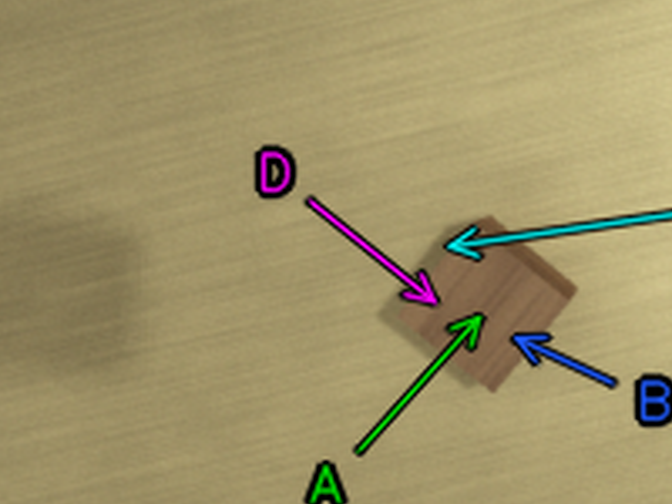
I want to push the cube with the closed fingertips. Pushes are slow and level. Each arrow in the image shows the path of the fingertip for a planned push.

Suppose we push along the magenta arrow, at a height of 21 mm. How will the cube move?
It slides, and turns counterclockwise by about 15° (seen from above).
